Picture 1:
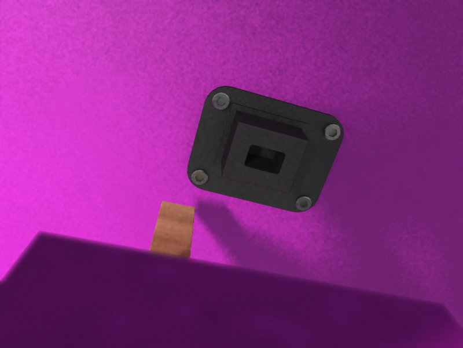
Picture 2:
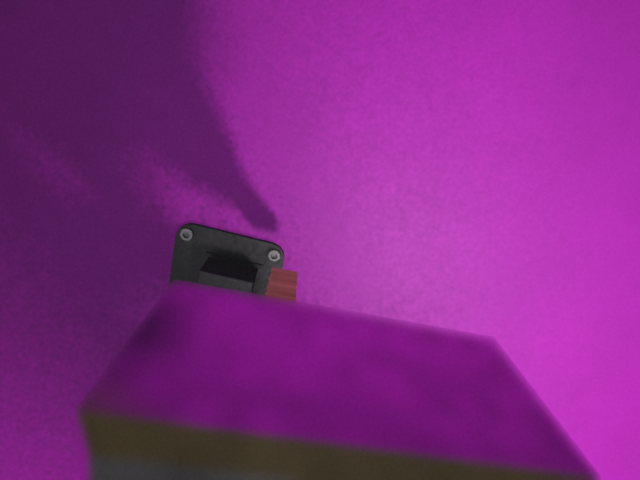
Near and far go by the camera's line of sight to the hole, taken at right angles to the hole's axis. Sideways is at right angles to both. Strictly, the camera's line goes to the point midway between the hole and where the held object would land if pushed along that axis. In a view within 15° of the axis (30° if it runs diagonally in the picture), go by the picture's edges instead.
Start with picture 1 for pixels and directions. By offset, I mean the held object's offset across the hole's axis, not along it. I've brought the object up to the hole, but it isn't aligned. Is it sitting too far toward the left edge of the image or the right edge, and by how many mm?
The left edge, 30.1 mm

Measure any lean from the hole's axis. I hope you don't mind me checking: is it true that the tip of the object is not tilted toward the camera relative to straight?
No

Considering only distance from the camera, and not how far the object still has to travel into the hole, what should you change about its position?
Move it closer to the camera
